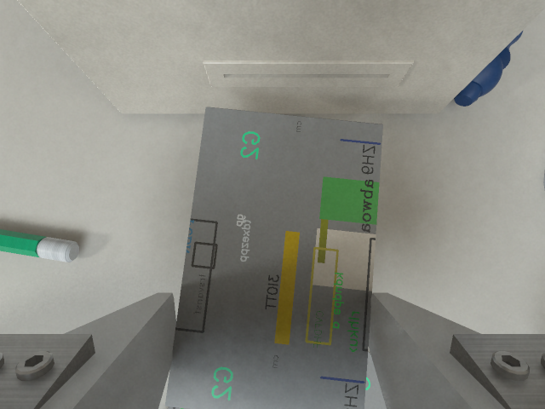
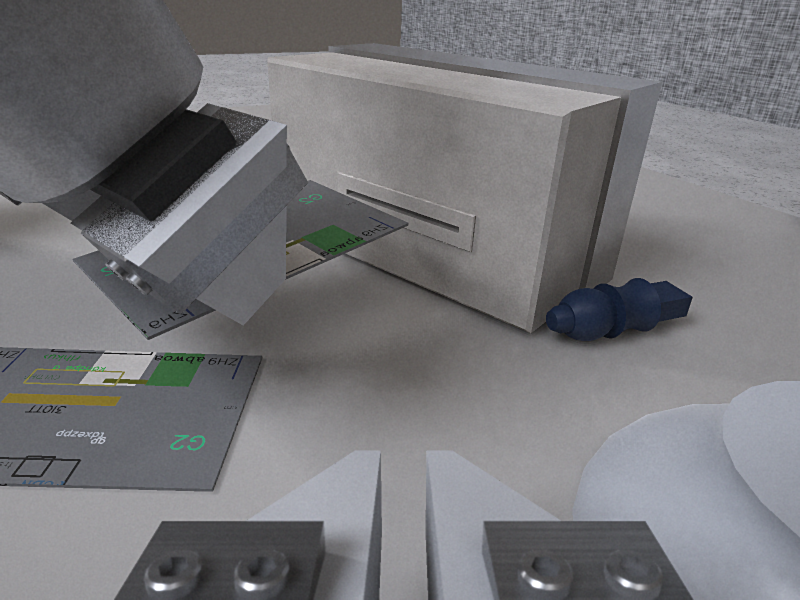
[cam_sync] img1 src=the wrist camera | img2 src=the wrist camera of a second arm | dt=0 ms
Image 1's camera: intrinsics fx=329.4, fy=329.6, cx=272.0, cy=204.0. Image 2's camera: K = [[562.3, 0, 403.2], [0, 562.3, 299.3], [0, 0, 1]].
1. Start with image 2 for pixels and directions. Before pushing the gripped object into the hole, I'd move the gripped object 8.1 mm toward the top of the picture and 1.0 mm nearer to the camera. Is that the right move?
No. That move goes the wrong way. Tilt the gripped object's tail end 8 degrees nearer to the camera, pivoting on its leading end. Move the gripped object 8.1 mm toward the bottom of the picture and 1.0 mm nearer to the camera. Then push it straight in.
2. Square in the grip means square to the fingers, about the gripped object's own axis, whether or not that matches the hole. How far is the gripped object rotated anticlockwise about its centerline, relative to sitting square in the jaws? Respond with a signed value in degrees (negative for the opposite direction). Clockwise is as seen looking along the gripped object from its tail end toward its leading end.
0
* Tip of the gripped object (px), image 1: (294, 115)
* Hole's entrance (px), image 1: (306, 76)
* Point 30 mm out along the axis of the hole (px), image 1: (308, 160)
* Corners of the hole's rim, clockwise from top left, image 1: (223, 74), (389, 74), (387, 78), (224, 78)
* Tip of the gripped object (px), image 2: (355, 200)
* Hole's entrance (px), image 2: (398, 209)
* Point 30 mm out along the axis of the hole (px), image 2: (340, 231)
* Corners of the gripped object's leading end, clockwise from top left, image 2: (313, 180), (406, 221), (406, 223), (313, 182)
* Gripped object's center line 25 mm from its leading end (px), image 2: (296, 222)
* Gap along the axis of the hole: 17.9 mm
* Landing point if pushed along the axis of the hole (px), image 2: (389, 189)
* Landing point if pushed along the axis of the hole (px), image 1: (293, 63)
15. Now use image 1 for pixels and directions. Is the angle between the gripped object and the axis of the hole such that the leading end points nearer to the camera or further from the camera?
Nearer
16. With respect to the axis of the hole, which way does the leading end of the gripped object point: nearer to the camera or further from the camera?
Nearer
